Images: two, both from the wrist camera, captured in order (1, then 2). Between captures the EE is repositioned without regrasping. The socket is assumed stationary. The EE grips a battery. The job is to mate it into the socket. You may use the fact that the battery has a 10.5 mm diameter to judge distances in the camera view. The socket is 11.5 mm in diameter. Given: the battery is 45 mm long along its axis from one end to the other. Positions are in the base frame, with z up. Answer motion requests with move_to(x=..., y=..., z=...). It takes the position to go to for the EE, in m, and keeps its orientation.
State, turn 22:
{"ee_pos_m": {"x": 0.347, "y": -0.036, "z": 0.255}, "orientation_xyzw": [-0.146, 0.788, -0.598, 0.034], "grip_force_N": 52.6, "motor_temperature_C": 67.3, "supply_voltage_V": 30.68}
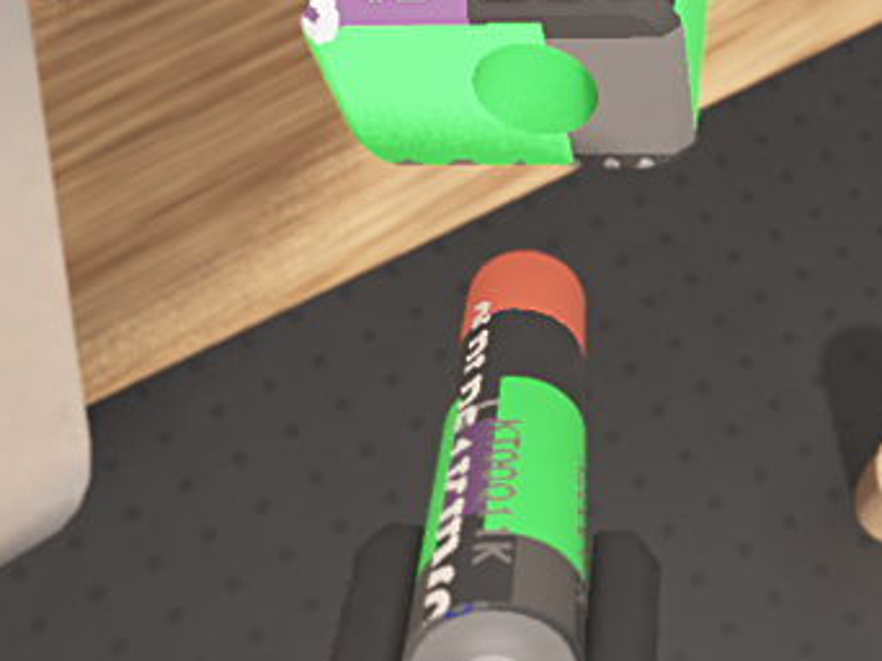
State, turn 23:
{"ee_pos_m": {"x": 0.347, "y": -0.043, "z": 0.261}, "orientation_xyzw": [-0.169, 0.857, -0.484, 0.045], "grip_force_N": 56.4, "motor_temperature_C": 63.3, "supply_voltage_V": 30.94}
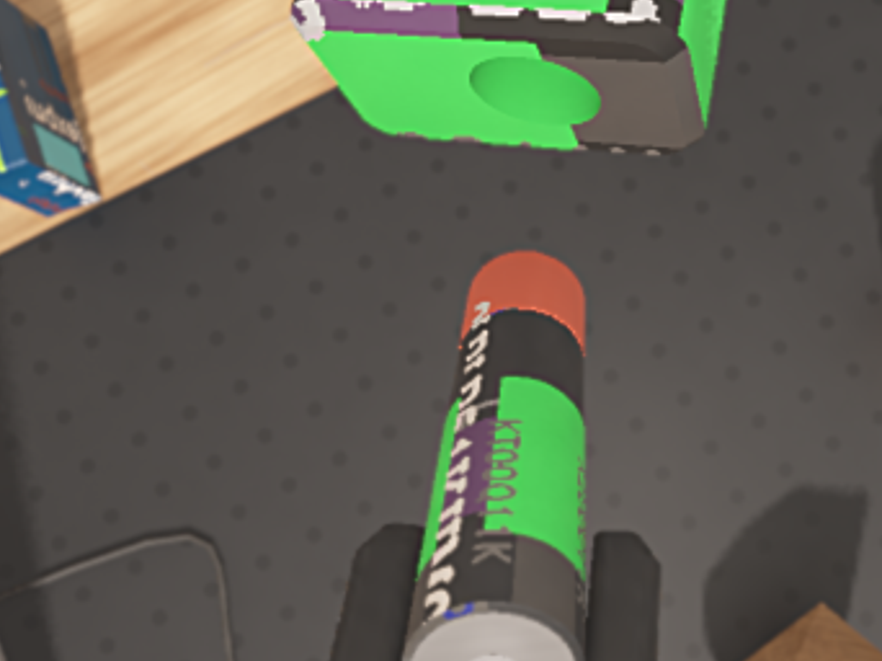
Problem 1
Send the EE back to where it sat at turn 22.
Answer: move_to(x=0.347, y=-0.036, z=0.255)

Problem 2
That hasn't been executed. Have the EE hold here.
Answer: move_to(x=0.347, y=-0.043, z=0.261)
